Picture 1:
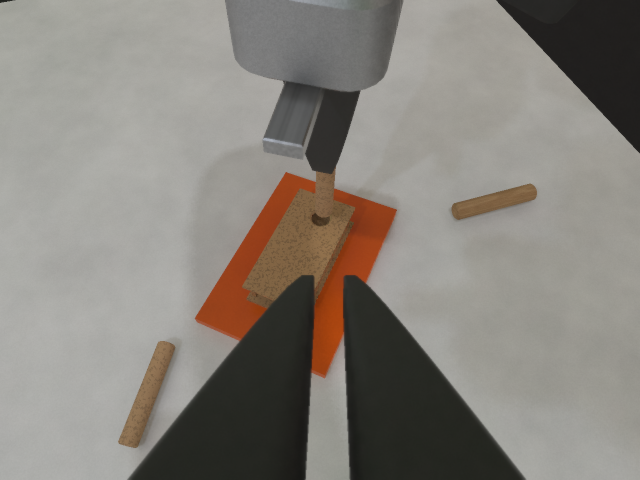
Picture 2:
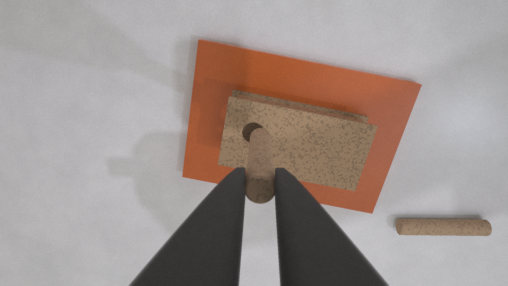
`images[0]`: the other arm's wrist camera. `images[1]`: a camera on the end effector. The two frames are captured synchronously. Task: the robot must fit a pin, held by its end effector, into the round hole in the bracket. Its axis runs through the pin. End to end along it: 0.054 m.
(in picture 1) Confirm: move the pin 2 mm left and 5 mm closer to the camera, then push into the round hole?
Not yet. That move goes the wrong way. Swing the pin's tail end 2 degrees farther from the camera, pivoting on its tip. Shift the pin 2 mm left and 5 mm farther from the camera. Then slide it straight in.
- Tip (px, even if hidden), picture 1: x=323, y=210
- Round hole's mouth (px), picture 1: x=320, y=217
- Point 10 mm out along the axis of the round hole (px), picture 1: x=320, y=207
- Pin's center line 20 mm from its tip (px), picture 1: x=324, y=190
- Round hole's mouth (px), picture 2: x=253, y=133
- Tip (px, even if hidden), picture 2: x=260, y=137
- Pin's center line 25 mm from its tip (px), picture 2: x=260, y=157
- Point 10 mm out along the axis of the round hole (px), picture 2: x=251, y=140
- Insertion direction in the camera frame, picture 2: [0.06, -0.36, 0.93]
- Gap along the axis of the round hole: 13 mm
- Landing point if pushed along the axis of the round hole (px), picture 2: x=261, y=128
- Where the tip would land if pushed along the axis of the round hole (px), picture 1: x=323, y=223
